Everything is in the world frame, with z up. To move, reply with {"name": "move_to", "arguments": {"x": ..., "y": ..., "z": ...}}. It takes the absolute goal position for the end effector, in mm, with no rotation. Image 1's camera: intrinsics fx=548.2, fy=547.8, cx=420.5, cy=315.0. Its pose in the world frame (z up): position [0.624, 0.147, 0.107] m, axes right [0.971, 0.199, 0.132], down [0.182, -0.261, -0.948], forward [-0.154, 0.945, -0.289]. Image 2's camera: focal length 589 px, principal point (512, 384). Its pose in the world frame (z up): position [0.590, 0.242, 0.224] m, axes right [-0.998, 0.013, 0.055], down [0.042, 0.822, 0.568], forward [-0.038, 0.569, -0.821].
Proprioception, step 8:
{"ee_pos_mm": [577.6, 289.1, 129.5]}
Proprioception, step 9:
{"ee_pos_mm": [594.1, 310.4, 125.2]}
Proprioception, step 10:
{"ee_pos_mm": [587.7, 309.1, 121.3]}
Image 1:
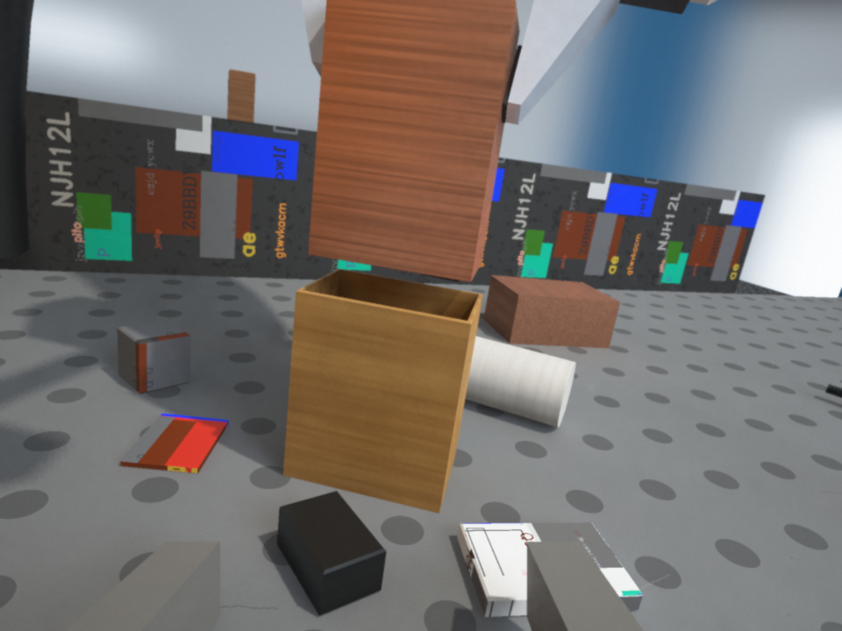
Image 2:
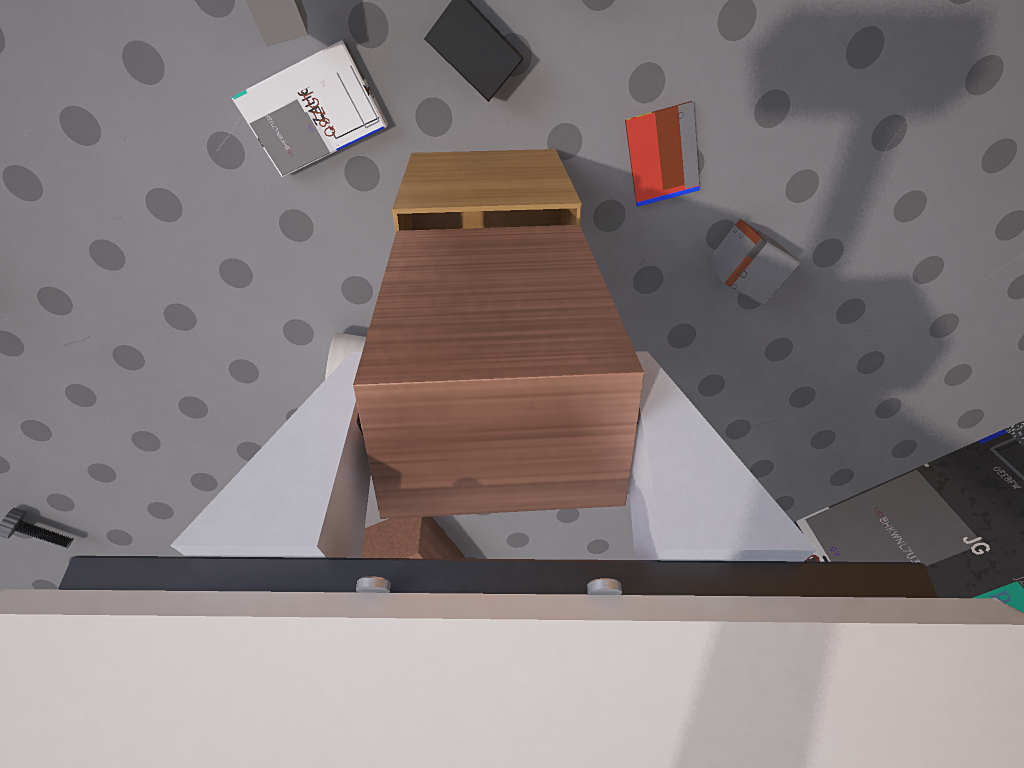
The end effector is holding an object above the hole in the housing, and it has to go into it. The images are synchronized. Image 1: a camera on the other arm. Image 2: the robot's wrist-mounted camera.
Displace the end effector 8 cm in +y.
{"name": "move_to", "arguments": {"x": 587.7, "y": 389.1, "z": 121.3}}
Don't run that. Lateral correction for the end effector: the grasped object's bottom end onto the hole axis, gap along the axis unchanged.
{"name": "move_to", "arguments": {"x": 587.7, "y": 309.2, "z": 121.3}}
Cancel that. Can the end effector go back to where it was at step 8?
{"name": "move_to", "arguments": {"x": 577.6, "y": 289.1, "z": 129.5}}
